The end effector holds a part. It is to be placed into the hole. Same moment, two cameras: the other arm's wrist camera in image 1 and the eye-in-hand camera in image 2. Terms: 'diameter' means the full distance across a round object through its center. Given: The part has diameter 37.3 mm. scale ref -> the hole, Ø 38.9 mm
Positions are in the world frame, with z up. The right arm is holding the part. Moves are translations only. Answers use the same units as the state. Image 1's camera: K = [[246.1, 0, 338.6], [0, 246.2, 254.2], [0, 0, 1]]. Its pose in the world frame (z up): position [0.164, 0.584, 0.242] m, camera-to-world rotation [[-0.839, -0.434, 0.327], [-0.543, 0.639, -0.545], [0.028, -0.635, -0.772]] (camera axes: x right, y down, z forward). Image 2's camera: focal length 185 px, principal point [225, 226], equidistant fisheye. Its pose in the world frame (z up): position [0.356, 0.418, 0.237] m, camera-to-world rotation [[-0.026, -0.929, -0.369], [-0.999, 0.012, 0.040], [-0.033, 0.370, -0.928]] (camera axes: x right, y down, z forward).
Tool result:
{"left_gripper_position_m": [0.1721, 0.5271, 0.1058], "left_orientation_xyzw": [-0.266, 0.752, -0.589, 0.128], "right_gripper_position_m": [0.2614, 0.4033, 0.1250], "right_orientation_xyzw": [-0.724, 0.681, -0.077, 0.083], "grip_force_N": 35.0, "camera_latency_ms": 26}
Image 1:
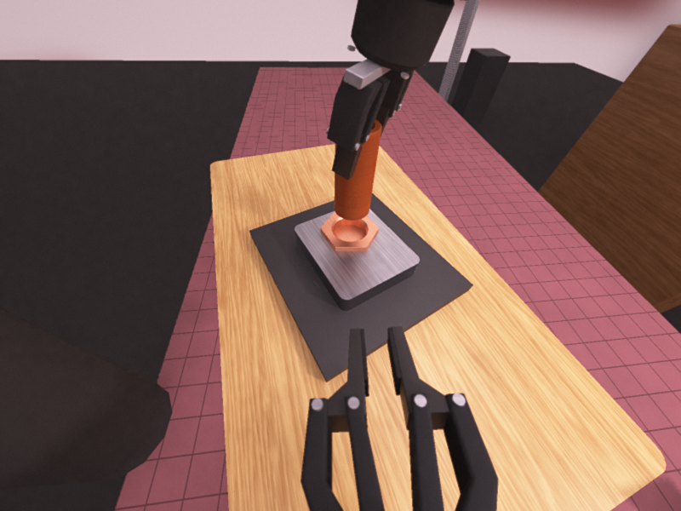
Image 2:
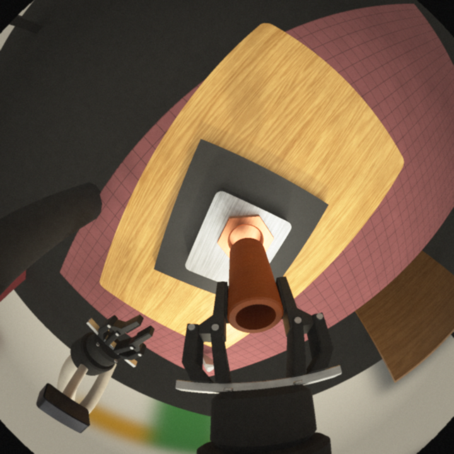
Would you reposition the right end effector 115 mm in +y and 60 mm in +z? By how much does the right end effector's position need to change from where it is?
[0.0000, 0.1150, 0.0600]
